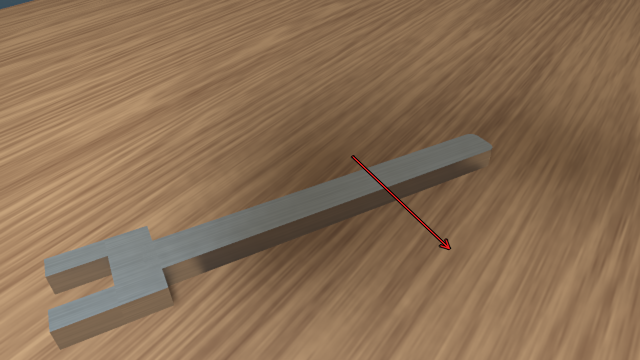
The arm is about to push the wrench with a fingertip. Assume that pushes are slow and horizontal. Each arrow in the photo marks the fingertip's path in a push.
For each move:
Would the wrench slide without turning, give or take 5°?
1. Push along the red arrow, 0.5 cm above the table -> No
